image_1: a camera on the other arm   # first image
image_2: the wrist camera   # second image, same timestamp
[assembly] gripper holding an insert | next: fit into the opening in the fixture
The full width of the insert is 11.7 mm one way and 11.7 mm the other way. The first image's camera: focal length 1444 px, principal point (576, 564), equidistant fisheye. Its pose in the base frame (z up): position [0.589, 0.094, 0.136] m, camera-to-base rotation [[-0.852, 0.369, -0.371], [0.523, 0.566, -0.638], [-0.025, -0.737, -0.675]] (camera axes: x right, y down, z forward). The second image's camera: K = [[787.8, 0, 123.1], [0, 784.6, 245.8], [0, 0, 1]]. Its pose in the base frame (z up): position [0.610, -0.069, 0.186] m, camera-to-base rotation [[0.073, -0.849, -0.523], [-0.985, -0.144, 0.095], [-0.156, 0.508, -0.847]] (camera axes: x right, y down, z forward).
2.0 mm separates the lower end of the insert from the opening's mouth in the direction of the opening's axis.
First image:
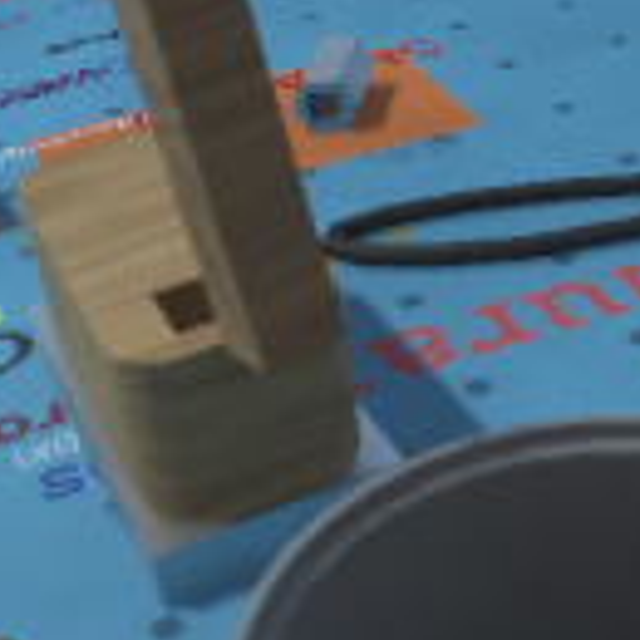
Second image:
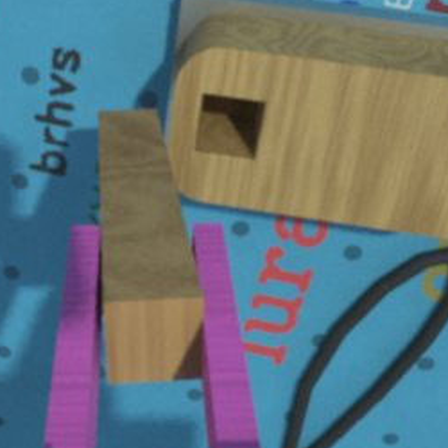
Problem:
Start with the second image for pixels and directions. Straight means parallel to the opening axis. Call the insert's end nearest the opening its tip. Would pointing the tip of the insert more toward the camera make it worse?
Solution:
No
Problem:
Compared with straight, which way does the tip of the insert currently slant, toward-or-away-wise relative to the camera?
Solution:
Away from the camera
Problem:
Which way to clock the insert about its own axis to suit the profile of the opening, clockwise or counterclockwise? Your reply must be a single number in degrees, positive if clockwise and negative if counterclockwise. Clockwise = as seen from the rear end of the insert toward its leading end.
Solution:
7.5
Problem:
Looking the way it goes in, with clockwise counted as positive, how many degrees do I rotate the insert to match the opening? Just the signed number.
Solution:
+7.5
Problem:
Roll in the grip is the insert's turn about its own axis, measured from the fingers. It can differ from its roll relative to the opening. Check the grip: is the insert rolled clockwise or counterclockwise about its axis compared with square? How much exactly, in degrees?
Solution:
0.2 degrees counterclockwise
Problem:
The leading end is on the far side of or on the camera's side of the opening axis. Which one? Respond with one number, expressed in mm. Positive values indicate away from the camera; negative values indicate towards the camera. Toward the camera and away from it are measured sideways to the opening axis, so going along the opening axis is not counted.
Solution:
6.5
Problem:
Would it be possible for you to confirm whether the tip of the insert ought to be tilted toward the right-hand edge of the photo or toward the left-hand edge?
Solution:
It ought to be tilted toward the right-hand edge.
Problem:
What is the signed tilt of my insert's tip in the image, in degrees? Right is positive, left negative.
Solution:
-10.1°
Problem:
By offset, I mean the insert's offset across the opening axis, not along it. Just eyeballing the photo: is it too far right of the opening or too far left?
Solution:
It's too far left.
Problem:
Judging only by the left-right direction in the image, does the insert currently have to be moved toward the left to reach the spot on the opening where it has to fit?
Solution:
No
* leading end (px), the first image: (286, 342)
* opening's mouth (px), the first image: (206, 298)
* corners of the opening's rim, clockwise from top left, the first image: (150, 293), (234, 265), (265, 304), (177, 334)
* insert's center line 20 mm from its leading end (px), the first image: (239, 196)
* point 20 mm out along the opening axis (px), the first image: (181, 166)
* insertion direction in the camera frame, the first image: [0.03, 0.74, 0.68]
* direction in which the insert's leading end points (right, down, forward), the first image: [0.19, 0.80, 0.57]
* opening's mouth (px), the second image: (228, 127)
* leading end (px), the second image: (128, 137)
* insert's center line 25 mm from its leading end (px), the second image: (134, 184)
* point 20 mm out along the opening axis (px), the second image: (224, 170)
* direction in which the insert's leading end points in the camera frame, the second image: [-0.04, -0.45, 0.89]
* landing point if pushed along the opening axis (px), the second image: (129, 133)
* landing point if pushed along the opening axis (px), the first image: (289, 355)
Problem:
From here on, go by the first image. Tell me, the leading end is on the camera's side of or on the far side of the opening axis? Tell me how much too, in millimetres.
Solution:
18.0 mm to the camera's side
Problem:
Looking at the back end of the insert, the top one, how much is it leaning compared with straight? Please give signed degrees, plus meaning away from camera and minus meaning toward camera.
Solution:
+9.2°
